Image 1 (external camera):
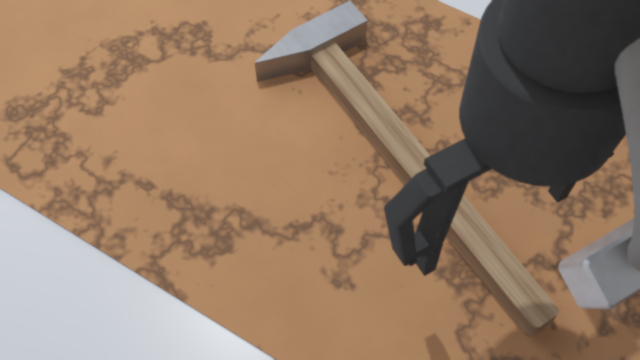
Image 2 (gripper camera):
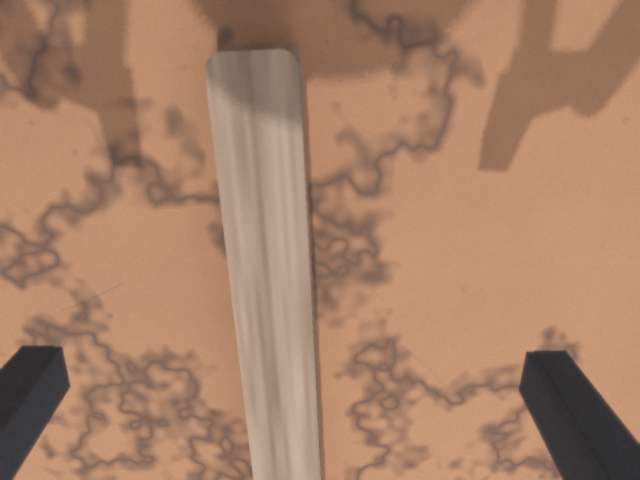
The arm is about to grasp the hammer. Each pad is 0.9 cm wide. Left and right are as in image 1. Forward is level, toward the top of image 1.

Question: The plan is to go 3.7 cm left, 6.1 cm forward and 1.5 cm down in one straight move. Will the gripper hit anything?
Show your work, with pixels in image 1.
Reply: Path of the gripper's tip: (493, 229) to (418, 153)
Height above the table: 5.6 cm to 4.2 cm
Nothing is in the way.
Answer: No
